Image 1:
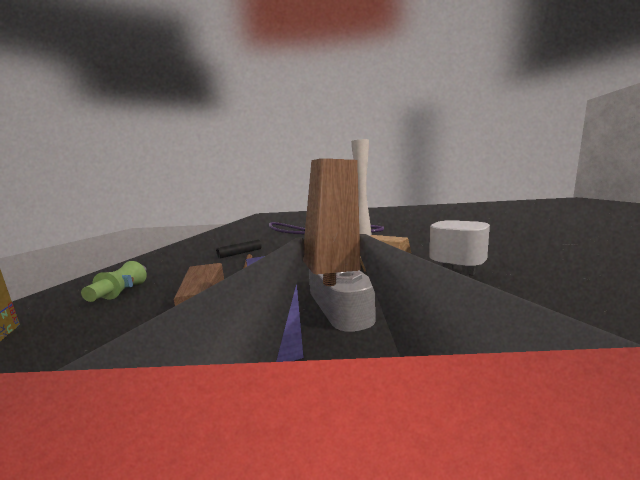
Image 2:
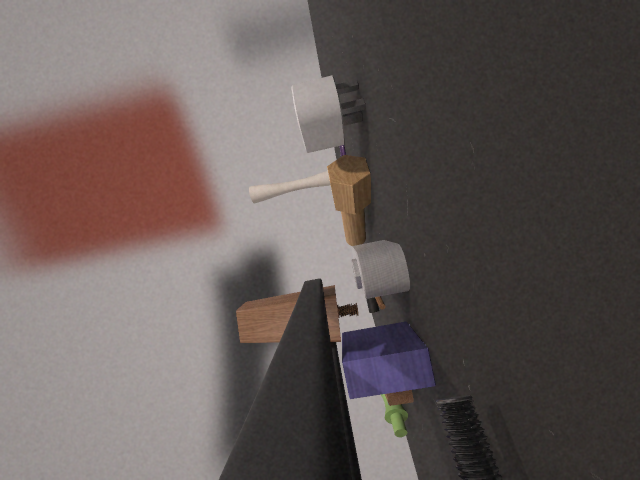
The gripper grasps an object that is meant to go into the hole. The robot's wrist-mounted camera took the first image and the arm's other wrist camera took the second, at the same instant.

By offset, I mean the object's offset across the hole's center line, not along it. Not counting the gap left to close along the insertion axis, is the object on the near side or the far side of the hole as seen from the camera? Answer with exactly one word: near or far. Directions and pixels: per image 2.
near

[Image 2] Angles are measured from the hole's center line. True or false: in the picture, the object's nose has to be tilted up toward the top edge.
True

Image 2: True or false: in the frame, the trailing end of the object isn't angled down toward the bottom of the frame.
True

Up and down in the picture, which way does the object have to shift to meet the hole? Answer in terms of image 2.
Up

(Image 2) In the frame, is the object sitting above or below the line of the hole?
Below

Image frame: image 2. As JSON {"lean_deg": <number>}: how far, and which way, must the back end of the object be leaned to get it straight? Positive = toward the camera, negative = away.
{"lean_deg": -3}

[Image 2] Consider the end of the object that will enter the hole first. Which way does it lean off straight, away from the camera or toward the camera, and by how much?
Away from the camera, 3°
